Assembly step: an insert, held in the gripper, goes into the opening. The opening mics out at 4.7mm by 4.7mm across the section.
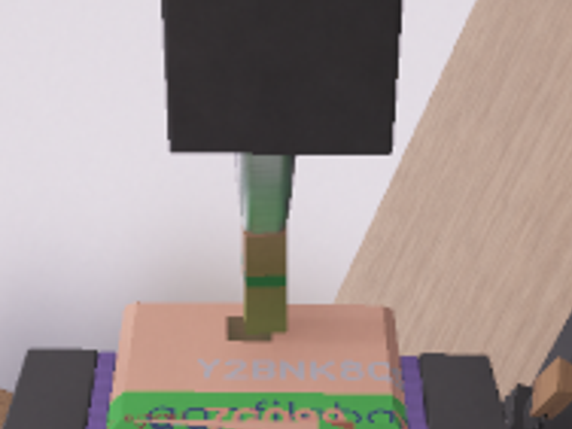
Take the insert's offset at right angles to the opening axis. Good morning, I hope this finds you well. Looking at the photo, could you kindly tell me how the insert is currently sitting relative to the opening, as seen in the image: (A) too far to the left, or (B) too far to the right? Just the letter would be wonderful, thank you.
B

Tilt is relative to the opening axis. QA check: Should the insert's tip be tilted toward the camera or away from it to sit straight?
The tip should be tilted 8° toward the camera.

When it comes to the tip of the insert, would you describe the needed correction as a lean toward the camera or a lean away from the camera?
Toward
